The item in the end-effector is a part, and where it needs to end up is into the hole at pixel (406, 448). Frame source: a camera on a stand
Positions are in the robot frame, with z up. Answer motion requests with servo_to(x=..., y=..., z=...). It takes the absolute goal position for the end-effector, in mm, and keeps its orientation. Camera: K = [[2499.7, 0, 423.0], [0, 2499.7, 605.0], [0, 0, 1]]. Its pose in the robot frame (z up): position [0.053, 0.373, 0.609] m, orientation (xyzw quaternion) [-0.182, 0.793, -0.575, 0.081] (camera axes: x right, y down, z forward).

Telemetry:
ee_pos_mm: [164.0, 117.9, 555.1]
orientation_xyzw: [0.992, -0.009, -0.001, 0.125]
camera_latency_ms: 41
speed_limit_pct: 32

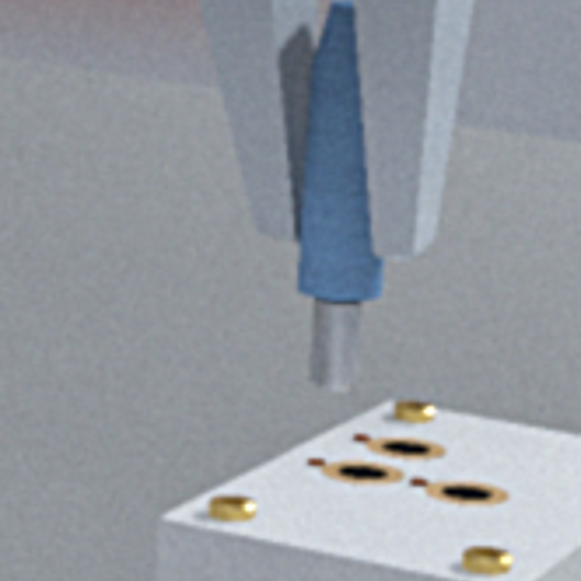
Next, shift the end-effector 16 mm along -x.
servo_to(x=148.0, y=117.9, z=555.1)
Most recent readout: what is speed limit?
32%
